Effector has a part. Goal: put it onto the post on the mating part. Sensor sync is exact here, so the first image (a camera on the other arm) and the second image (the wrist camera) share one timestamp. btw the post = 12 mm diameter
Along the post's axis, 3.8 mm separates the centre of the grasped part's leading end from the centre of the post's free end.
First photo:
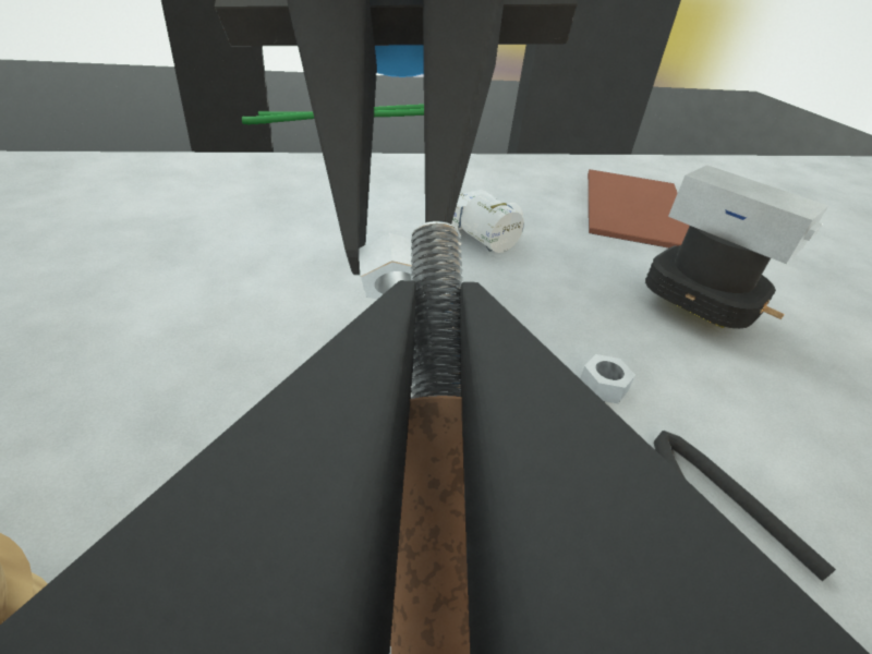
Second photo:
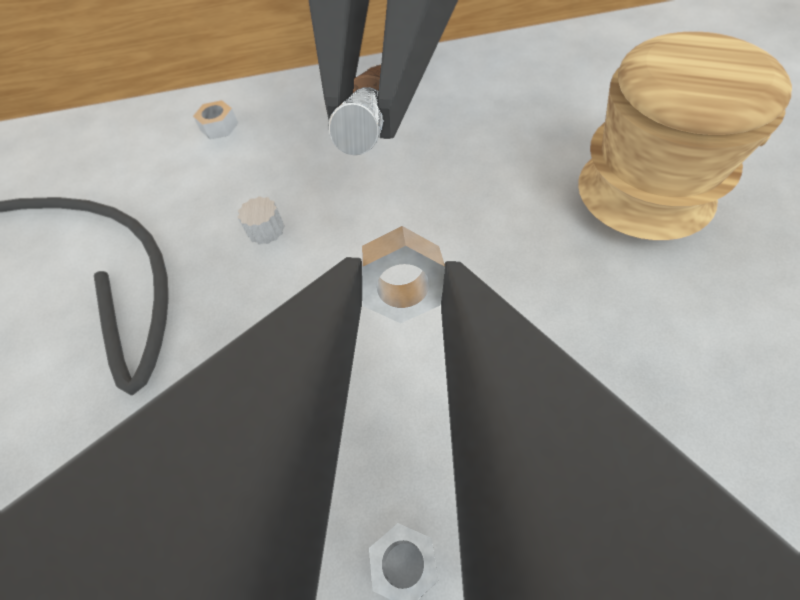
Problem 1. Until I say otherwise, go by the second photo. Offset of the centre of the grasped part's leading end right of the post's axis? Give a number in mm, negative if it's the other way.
17.6
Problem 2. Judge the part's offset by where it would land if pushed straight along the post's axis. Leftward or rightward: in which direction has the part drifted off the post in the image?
Rightward
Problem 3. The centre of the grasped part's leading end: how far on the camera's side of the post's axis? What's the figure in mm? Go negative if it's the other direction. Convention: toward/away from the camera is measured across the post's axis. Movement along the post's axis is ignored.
-28.8
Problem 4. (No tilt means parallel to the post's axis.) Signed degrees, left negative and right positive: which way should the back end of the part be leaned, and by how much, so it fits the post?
-7°
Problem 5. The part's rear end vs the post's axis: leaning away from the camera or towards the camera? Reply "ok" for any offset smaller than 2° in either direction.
Away
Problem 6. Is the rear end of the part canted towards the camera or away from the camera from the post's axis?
Away
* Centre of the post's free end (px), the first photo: (435,234)
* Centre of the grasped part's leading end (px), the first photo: (395,284)
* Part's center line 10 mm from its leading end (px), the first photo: (392,257)
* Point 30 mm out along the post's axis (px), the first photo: (434,136)
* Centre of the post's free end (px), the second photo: (353,130)
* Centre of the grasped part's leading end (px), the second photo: (399,264)
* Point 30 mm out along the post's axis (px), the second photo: (334,158)
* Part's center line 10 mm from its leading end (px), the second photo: (403,286)
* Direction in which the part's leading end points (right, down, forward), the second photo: [-0.08, -0.58, 0.81]
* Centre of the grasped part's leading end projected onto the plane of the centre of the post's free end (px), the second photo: (399,258)
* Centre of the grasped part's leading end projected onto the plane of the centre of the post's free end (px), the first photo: (395,295)
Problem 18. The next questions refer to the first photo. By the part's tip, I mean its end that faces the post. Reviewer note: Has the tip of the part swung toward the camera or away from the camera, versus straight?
The tip has swung 7° toward the camera.
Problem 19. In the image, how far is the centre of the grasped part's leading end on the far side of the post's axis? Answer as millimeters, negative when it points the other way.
32.1
